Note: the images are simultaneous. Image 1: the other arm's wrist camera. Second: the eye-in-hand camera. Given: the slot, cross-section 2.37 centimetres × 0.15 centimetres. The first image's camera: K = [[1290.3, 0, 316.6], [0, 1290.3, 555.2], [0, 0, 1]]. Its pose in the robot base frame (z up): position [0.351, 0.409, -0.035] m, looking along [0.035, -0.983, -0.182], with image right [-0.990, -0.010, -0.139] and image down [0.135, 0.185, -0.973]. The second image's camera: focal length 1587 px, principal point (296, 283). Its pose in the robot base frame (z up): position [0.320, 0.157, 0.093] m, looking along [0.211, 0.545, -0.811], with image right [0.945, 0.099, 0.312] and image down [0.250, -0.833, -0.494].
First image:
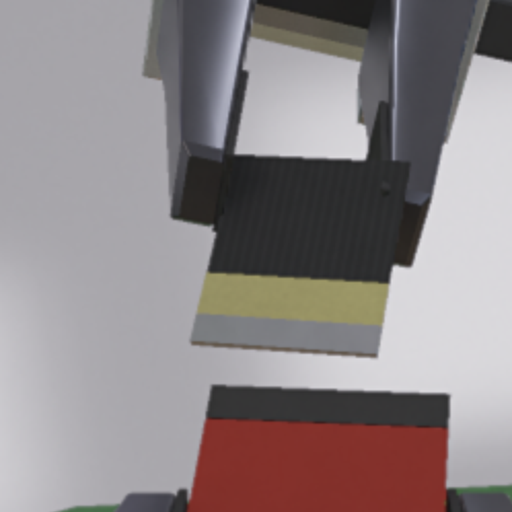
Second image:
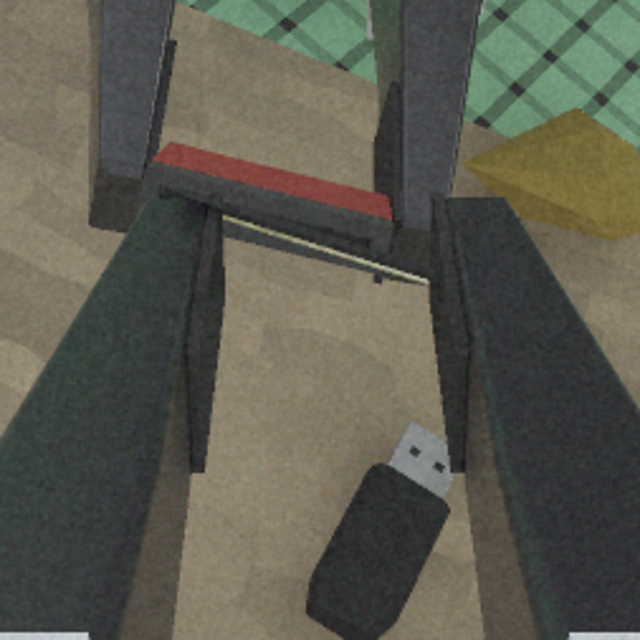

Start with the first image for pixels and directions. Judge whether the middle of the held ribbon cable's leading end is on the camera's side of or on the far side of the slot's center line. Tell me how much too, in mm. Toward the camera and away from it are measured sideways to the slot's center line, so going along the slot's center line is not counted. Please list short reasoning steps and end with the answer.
Leading end at (282, 349), slot at (331, 404)
Gap along the axis ≈ 8.2 mm
Pushed straight in, it lands at (274, 401)
Its miss has a component of 3.9 px away from the camera
Scale that way ≈ 5.57 px/mm
Offset = 3.9 / 5.57 = 0.7 mm
Answer: 0.7 mm to the far side
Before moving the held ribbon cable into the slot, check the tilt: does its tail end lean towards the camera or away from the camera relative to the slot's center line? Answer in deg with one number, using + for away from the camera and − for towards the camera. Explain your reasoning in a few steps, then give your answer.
Leading end at (282, 349)
20 mm back along its center line: (310, 214)
If it were straight, that would be at (299, 236)
The difference has a component of 25.7 px towards the camera
At about 5.98 px/mm, that's 25.7 / 5.98 = 4.3 mm
Its tail end leans asin(4.3 / 20) = 12° that way, so its leading end points away from the camera
Answer: -12
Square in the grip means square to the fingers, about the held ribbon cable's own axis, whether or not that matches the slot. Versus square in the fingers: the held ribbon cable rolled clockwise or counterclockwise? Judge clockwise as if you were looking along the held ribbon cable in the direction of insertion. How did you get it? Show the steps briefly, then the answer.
Across its leading end, its midline runs from (190, 343) to (377, 356)
Square in the fingers, that would run from (188, 327) to (375, 371)
So it's rolled about 18° clockwise
Answer: Clockwise
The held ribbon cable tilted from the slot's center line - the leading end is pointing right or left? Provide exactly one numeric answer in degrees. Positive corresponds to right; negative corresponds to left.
-3
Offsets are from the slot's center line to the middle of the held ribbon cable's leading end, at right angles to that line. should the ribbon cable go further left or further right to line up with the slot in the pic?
further right
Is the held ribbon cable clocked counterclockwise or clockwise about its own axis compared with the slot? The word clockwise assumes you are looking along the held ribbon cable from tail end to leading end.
Clockwise
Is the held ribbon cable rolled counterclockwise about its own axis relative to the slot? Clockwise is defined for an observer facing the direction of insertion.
No
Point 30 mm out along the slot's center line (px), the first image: (351, 230)
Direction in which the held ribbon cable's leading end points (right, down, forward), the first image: [-0.17, 0.91, -0.37]
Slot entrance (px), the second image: (264, 220)
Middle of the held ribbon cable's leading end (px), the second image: (322, 246)
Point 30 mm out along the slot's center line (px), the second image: (247, 273)
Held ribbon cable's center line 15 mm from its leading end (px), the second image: (315, 239)
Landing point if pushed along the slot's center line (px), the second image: (323, 233)
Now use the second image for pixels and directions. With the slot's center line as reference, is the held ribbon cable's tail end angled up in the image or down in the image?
Up
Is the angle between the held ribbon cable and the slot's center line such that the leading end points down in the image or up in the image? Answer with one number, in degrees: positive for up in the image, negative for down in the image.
-13
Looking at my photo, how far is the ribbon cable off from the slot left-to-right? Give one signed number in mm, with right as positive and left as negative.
+6.5 mm
